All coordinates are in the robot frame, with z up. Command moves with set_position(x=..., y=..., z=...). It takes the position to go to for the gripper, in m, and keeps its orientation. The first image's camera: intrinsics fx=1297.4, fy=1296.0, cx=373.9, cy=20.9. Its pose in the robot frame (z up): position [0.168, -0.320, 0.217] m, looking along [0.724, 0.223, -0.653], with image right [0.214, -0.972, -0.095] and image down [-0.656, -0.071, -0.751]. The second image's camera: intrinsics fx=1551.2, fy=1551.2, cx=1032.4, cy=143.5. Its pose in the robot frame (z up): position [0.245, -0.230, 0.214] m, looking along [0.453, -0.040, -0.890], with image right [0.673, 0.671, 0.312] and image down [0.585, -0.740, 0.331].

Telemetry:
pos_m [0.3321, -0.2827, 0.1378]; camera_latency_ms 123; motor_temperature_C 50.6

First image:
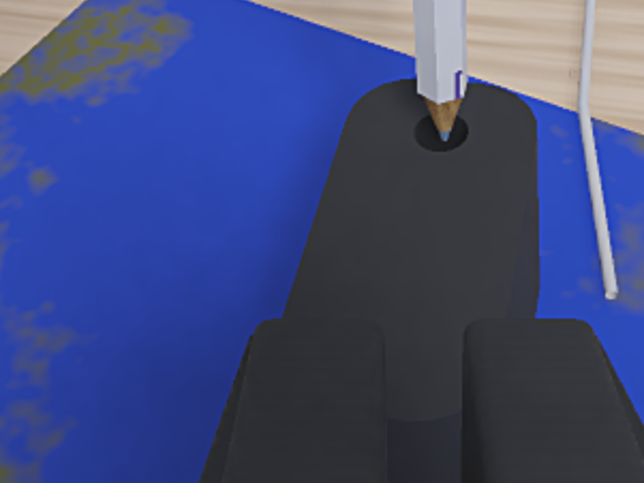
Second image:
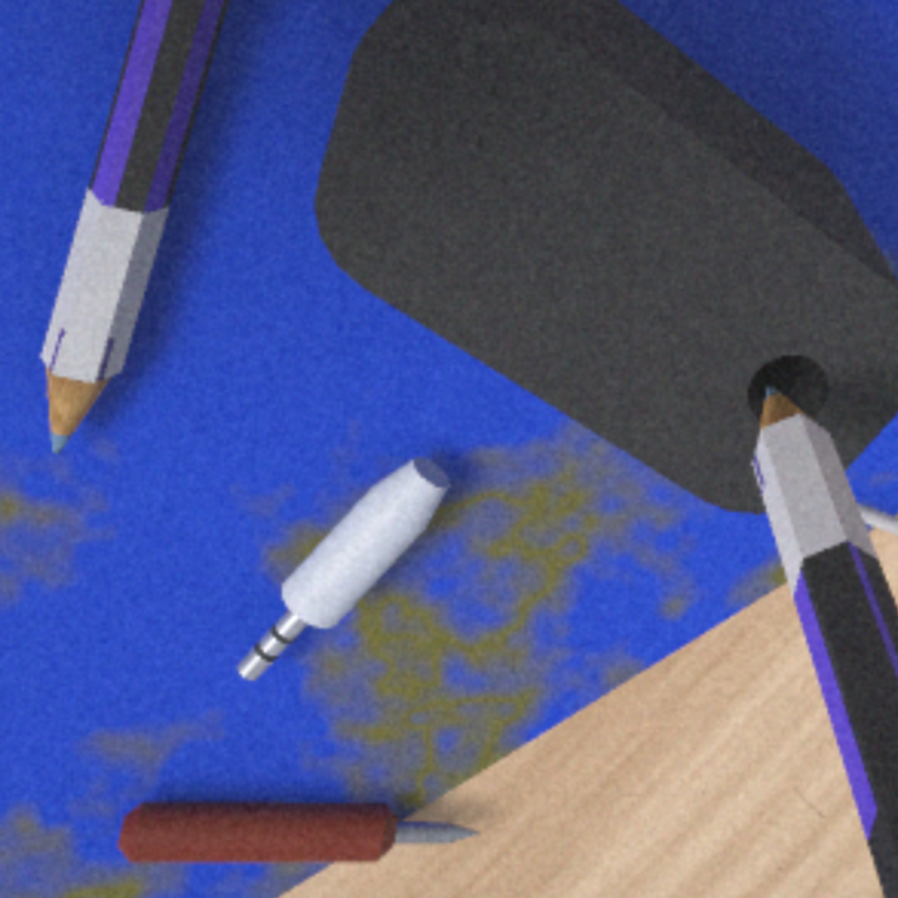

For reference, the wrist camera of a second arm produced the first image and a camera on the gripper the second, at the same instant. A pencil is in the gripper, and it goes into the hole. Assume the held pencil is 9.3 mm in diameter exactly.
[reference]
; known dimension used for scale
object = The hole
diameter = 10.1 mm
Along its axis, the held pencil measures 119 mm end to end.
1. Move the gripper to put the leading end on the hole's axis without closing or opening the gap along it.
set_position(x=0.3341, y=-0.2816, z=0.1378)
